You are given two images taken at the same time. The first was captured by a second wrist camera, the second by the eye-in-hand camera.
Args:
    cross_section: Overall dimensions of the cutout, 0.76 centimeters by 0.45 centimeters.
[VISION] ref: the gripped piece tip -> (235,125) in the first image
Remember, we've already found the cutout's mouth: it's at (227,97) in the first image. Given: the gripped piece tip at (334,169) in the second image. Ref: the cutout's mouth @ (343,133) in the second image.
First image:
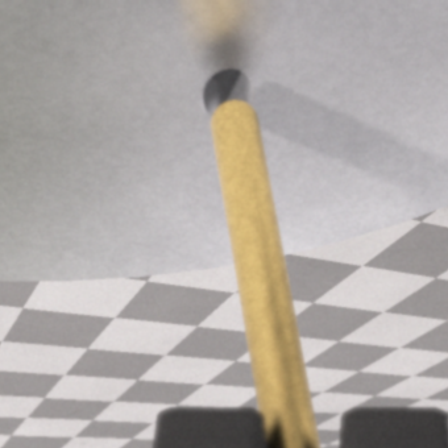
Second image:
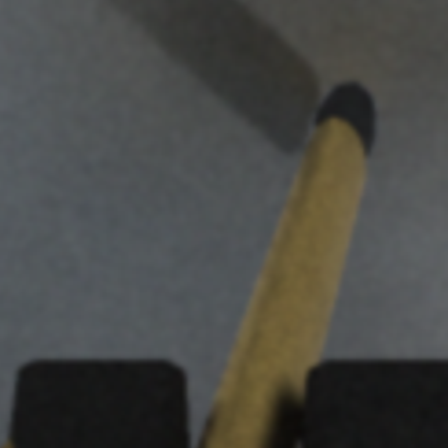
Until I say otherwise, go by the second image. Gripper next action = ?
Tilt the gripped piece's tail end 4 degrees right, pivoting on its leading end. Roll it 9 degrees clockwise, as seen from its tail end. Shift the gripped piece 0.11 cm towards the camera. Then slide it straight in.
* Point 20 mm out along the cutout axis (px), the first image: (247,294)
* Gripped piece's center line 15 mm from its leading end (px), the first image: (262,276)
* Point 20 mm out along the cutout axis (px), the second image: (327,269)
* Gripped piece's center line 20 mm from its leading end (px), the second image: (291,308)
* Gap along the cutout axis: 0.38 cm
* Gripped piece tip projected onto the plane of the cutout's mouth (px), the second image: (336,147)
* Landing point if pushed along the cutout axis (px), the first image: (231,89)
